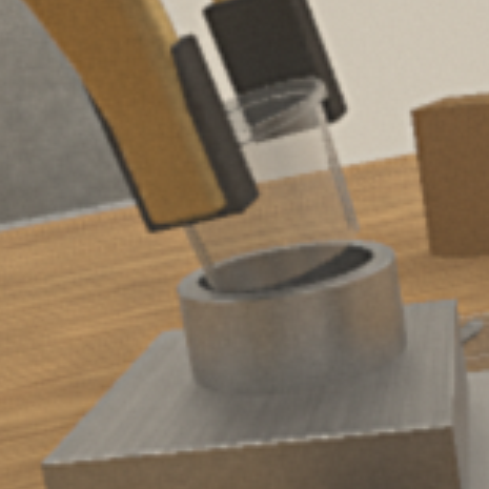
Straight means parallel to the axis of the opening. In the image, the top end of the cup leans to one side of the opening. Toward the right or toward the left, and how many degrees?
Toward the left, 12°
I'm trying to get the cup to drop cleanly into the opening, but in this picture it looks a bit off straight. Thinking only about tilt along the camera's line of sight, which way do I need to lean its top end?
Away from the camera
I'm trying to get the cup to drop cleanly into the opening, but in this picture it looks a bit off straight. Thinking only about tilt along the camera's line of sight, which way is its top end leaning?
Toward the camera
